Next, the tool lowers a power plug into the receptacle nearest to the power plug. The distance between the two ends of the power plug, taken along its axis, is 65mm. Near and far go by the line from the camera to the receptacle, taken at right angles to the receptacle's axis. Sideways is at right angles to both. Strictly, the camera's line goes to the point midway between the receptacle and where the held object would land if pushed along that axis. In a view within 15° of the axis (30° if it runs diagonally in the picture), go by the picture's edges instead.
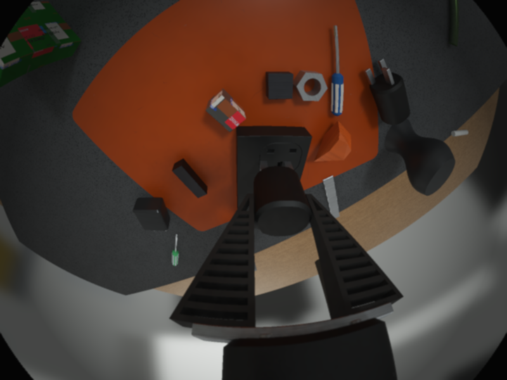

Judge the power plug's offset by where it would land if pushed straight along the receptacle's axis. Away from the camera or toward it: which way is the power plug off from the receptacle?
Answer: away
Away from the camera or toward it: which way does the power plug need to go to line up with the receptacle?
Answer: toward
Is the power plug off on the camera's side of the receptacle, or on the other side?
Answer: the other side
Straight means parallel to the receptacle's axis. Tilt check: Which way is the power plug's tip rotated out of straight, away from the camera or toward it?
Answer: The tip is rotated 10° away from the camera.
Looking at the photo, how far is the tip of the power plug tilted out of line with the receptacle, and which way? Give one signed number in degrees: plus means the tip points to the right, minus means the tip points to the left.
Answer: 4°
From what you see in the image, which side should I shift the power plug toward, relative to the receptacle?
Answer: The right
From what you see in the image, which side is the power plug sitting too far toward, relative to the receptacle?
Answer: The left
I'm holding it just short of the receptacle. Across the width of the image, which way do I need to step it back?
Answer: To the right.
